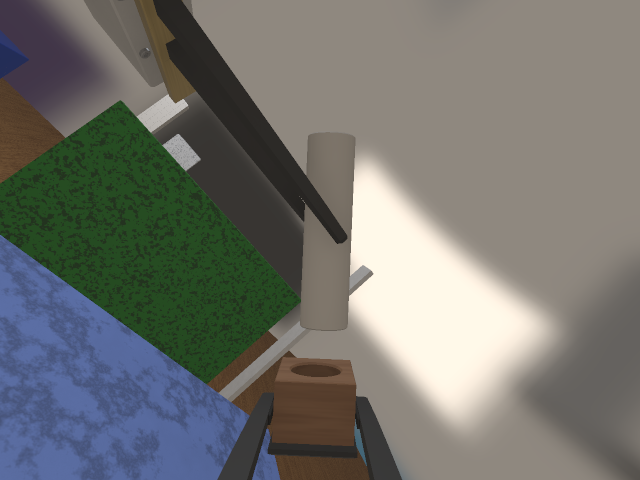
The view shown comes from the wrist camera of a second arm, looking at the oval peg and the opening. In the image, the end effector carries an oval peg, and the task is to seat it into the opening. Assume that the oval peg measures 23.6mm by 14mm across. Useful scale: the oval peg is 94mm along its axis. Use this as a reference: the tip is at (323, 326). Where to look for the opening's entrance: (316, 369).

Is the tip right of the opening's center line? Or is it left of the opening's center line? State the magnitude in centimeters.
right, 0.29 cm
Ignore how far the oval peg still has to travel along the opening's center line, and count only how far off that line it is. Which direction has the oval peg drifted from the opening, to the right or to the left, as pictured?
It has drifted to the right.
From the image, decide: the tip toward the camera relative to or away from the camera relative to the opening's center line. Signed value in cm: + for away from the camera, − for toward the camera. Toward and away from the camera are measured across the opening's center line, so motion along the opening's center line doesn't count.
0.09
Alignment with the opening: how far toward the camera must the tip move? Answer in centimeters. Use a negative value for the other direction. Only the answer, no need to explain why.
0.09
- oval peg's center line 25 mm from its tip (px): (325, 276)
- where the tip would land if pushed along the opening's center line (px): (321, 368)
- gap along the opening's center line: 2.05 cm
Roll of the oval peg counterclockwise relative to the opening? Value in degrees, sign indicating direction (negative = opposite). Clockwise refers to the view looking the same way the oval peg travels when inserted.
0
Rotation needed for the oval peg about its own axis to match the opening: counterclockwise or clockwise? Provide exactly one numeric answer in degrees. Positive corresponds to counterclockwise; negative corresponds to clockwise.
0
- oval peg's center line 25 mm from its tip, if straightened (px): (325, 276)
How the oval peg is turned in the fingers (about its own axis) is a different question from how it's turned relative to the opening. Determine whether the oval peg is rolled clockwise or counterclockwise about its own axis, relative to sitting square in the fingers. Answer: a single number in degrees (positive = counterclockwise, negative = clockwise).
-19
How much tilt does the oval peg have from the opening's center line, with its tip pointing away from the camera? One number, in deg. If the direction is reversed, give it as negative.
0
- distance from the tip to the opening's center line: 0.30 cm
